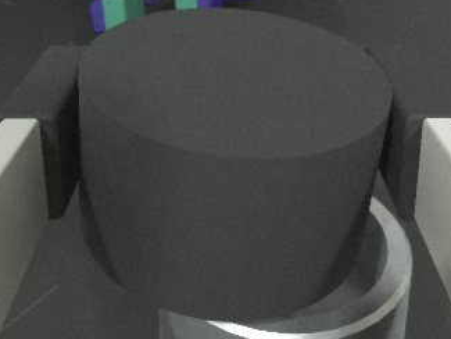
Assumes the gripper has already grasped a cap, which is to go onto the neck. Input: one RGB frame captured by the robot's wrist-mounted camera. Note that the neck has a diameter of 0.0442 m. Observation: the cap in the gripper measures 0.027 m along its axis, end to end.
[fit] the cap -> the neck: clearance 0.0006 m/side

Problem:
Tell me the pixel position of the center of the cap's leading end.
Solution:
(221, 206)

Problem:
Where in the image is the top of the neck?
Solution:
(281, 234)

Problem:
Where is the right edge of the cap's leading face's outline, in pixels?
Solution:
(360, 220)

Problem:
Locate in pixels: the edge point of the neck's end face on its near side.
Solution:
(287, 333)

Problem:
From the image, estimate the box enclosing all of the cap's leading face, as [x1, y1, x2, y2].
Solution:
[79, 128, 362, 322]

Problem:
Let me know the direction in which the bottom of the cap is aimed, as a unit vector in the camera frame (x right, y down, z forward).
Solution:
[-0.08, 0.93, 0.37]

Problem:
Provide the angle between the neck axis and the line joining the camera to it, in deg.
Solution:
51

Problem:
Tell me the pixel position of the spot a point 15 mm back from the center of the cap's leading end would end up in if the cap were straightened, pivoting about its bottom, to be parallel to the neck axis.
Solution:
(221, 130)

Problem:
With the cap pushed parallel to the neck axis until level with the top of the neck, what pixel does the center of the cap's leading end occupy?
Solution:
(222, 229)

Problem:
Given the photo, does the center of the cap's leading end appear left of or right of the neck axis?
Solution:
Left

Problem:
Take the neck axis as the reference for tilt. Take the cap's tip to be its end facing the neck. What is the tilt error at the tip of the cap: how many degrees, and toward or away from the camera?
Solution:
2° away from the camera

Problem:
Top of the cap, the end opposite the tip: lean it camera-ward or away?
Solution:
Away

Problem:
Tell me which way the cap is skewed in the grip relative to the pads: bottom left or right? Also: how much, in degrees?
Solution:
5° left

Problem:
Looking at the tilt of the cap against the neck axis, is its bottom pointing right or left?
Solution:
Left

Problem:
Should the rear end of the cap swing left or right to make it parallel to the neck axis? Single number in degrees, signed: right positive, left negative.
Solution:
-5

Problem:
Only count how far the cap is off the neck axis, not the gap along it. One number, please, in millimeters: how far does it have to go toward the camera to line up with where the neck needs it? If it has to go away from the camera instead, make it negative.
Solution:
+0.8 mm
